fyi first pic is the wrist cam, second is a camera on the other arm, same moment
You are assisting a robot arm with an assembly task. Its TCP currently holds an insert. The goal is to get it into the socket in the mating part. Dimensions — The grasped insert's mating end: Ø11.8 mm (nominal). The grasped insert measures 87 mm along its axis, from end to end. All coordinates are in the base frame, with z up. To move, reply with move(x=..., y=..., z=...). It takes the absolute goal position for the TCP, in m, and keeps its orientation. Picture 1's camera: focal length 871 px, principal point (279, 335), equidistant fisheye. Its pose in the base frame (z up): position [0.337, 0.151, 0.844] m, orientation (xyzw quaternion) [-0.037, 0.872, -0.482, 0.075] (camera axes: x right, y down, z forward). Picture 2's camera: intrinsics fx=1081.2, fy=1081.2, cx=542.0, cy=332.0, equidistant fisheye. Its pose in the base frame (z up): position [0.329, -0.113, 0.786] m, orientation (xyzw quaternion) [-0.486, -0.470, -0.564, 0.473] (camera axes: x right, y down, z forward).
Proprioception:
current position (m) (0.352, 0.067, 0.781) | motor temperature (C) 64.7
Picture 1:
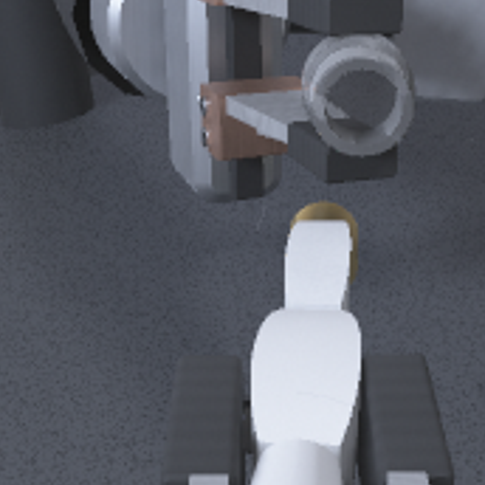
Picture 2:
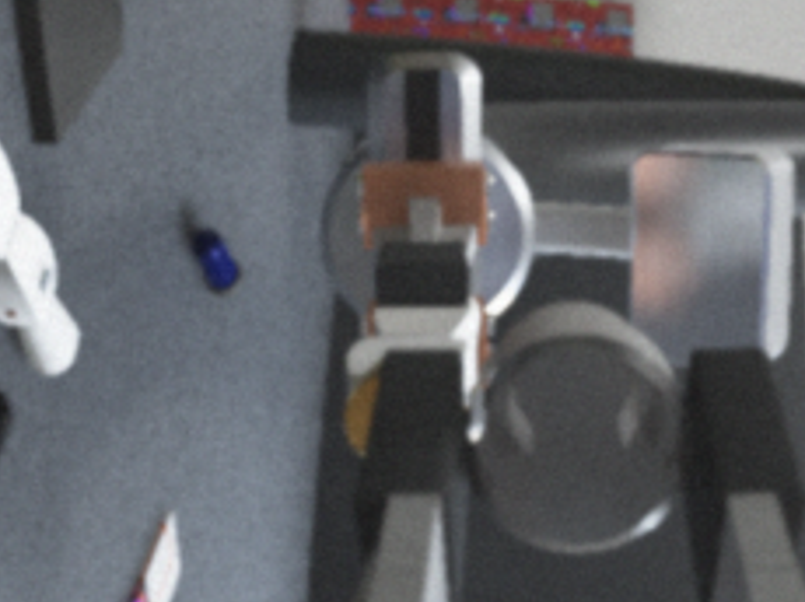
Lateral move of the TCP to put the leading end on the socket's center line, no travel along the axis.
move(x=0.344, y=0.065, z=0.801)
